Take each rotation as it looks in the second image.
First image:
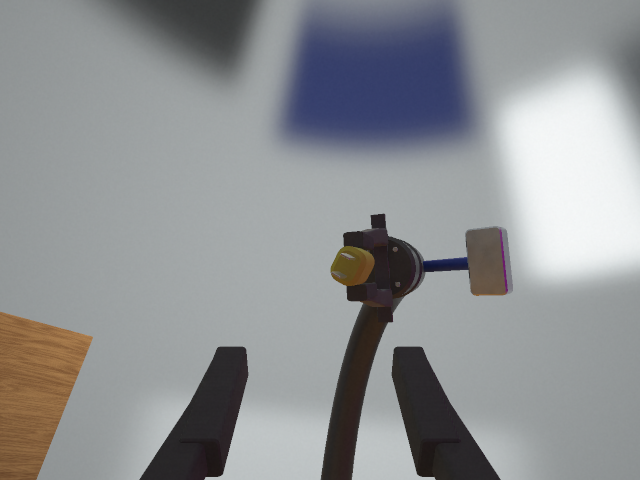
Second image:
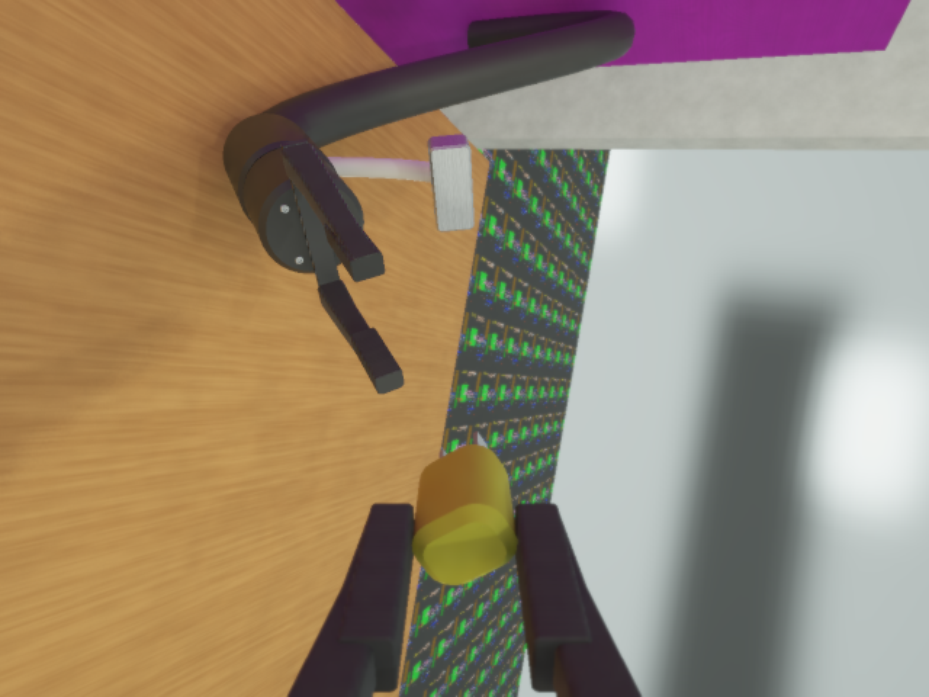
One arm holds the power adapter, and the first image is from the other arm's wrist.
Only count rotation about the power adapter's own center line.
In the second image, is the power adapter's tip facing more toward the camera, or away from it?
Away

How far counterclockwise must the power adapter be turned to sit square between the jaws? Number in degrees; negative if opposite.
-31
